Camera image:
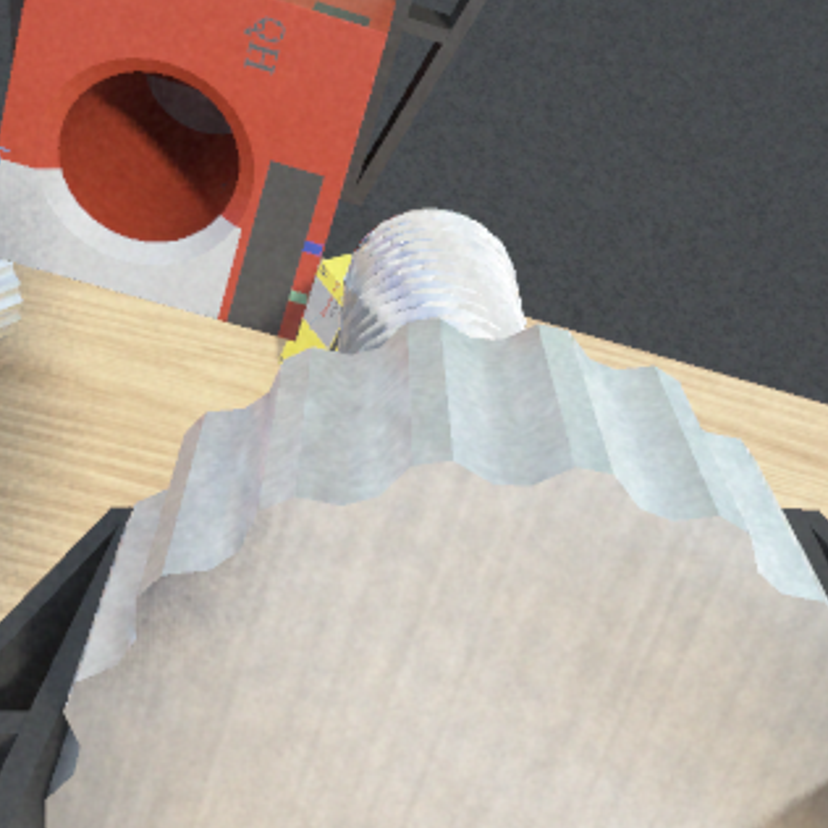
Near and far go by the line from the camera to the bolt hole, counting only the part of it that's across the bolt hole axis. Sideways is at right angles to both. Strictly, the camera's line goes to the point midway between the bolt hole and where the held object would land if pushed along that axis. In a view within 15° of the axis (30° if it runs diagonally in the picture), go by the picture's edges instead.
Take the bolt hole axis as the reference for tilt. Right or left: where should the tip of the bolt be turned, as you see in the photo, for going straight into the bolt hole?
right
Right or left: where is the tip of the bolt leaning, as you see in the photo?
left
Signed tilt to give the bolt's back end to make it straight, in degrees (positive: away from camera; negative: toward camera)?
+3°
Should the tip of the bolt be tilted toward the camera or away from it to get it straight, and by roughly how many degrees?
Toward the camera, 3°
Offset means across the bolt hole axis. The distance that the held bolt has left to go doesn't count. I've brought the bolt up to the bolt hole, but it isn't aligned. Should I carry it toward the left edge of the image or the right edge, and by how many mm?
The left edge, 34.7 mm
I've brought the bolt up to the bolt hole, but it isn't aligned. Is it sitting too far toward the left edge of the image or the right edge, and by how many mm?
The right edge, 34.7 mm
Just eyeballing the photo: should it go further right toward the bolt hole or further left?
It should go further left.
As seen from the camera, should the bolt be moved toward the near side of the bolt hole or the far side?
near
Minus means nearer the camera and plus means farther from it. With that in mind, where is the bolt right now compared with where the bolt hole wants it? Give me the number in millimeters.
+2.3 mm
